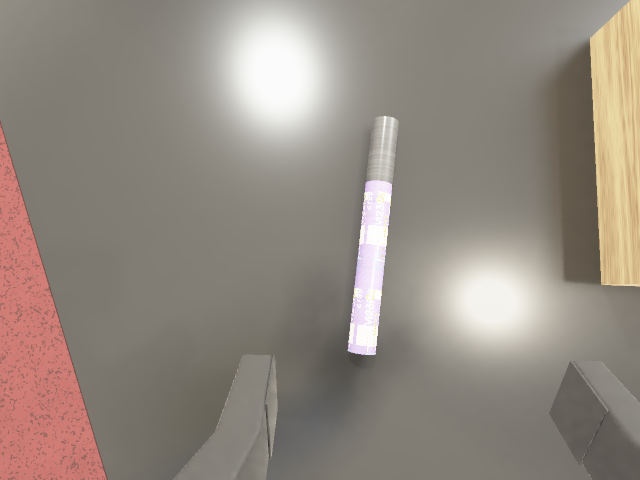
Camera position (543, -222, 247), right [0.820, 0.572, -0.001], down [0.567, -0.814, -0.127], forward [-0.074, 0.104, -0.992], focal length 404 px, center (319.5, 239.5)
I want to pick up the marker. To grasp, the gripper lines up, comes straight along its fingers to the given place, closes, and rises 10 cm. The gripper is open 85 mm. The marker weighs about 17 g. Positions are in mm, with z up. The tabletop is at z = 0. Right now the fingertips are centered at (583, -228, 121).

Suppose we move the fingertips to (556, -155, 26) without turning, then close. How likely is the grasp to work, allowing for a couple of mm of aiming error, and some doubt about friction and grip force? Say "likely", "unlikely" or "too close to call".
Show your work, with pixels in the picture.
Open fingertips: (331, 205) and (484, 207)
Their height above the table: 26 mm
Way in: clear.
Between the pads: nothing. They close 4 mm short of it.
Answer: unlikely

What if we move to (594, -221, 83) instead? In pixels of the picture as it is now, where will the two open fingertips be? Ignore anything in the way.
(320, 362) and (535, 366)

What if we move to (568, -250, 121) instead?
(194, 418) and (479, 423)
